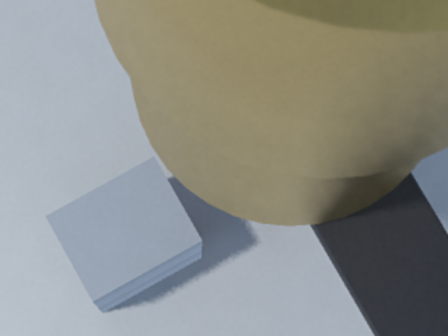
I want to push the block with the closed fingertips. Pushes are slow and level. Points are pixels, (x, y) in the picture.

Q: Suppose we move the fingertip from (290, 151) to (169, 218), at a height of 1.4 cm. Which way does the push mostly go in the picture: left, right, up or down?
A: left

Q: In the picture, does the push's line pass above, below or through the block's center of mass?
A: Through it

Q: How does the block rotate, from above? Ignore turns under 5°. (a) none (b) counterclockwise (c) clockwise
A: a
